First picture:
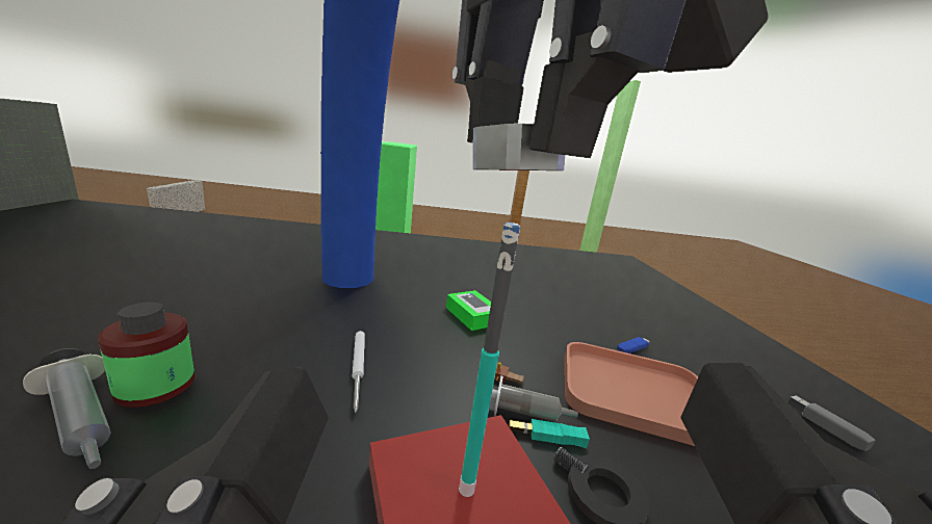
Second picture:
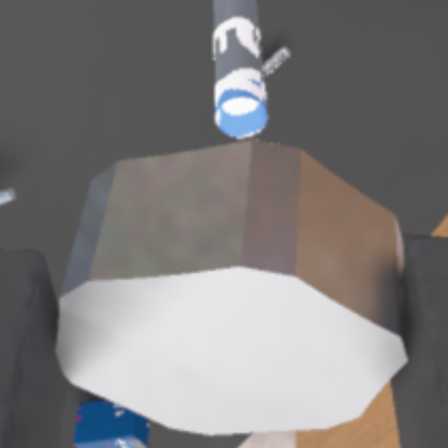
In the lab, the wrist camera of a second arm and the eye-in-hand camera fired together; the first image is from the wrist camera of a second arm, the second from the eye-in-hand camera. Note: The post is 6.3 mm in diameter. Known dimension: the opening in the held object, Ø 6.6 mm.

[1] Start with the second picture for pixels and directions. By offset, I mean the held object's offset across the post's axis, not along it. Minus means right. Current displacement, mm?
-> 1 mm
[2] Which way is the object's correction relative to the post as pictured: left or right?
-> Right
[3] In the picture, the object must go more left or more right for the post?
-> More right
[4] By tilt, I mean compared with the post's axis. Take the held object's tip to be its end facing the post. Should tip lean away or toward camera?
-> away
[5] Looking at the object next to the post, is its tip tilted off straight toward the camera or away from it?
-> Its tip is tilted off toward the camera.
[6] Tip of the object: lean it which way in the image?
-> Left
